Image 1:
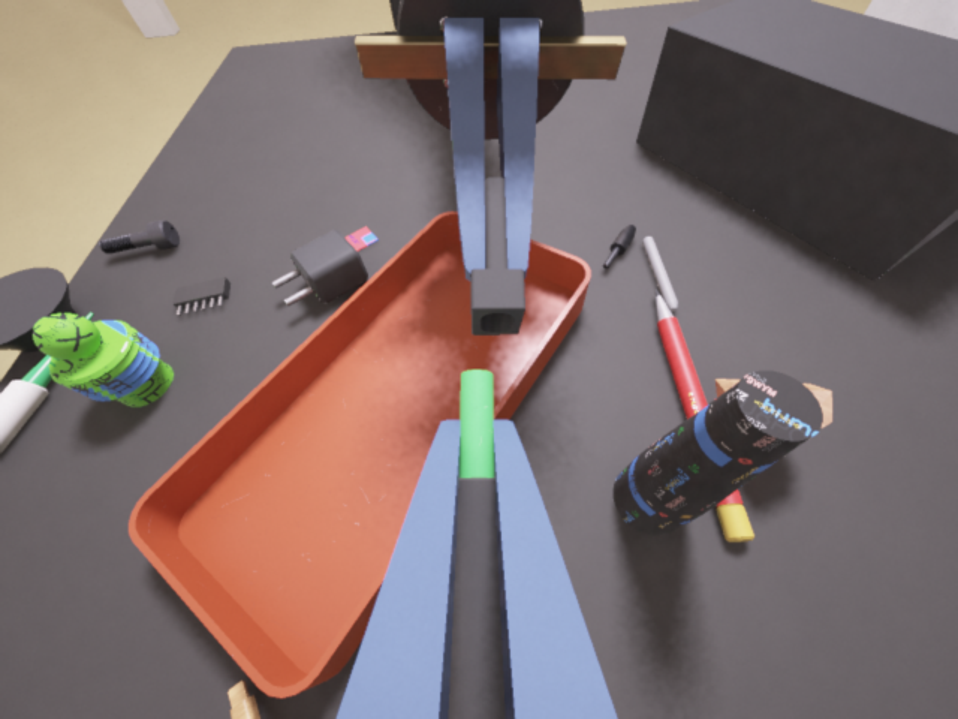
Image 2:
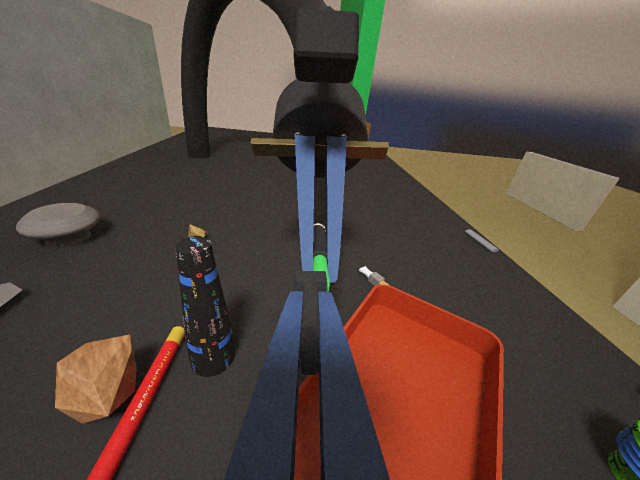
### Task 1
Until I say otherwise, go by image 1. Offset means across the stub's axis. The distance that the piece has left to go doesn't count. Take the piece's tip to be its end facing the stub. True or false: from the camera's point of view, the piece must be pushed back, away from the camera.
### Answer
True
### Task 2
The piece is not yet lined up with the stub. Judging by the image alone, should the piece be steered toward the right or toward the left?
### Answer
Toward the left
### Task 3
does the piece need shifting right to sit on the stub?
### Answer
no
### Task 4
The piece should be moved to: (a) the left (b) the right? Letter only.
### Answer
a
